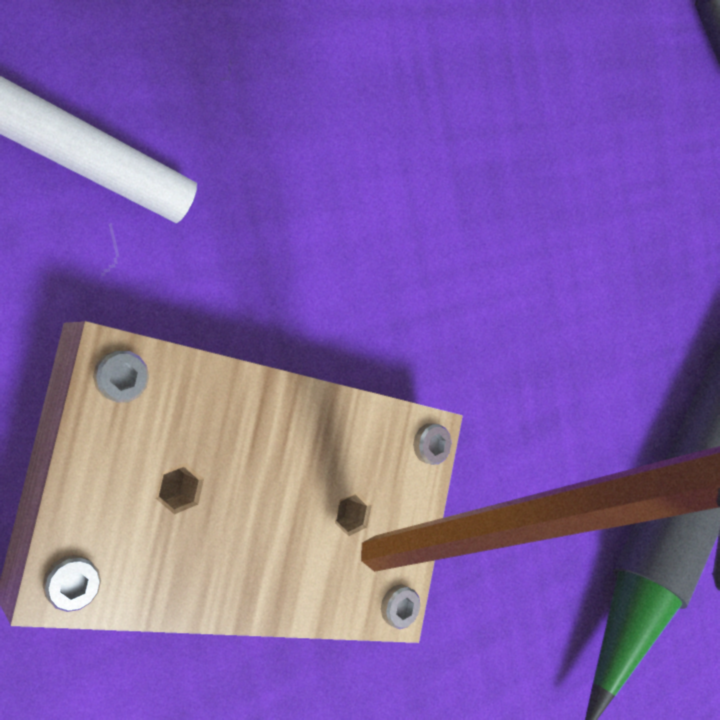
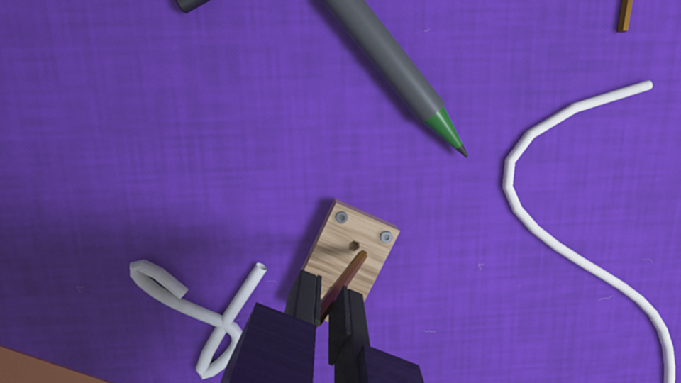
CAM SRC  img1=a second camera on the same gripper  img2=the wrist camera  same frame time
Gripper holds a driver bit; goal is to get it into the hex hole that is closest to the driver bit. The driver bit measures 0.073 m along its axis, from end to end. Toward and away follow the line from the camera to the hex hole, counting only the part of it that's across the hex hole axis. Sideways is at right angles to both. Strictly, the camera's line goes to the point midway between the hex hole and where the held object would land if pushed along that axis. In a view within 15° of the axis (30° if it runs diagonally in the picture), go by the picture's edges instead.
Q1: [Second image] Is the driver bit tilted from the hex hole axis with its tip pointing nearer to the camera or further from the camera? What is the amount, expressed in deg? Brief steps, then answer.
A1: Tip at (363, 254)
50 mm back along its center line: (334, 293)
If it were straight, that would be at (381, 302)
The difference has a component of 20.5 px nearer to the camera
At about 2.53 px/mm, that's 20.5 / 2.53 = 8.1 mm
Its tail end leans asin(8.1 / 50) = 9° that way, so its tip points further from the camera
Final answer: Further, 9 degrees
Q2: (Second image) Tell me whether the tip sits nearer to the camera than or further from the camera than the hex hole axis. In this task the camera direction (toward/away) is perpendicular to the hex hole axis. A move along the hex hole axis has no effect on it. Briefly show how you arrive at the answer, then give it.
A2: The second image: tip at (363, 254), hex hole at (354, 246)
The first image: tip at (373, 553), hex hole at (353, 513)
Let g be the gap along the axis, d the offset away from the second image's camera, and s the offset to the right in the second image
s ≈ 2.9 mm
In the second image it looks 5.2 mm out along the axis: 0.34 g + 0.94 d - 0.02 s = 5.2
In the first image it looks 4.4 mm out along the axis: 0.56 g - 0.49 d + 0.66 s = 4.4
Solving: g = 7.1 mm, d = 3.0 mm
Final answer: Further
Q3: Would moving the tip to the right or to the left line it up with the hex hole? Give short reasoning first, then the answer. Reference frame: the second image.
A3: Tip at (363, 254), hex hole at (354, 246)
Gap along the axis ≈ 7.1 mm
Pushed straight in, it lands at (361, 249)
Its miss has a component of 5.7 px to the right
Scale that way ≈ 1.96 px/mm
Offset = 5.7 / 1.96 = 2.9 mm
Final answer: Left
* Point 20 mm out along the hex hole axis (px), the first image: (438, 544)
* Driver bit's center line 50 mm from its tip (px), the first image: (668, 487)
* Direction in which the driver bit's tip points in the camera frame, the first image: [-0.50, 0.31, 0.81]
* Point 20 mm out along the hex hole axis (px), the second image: (358, 260)
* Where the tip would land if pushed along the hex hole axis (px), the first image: (346, 542)
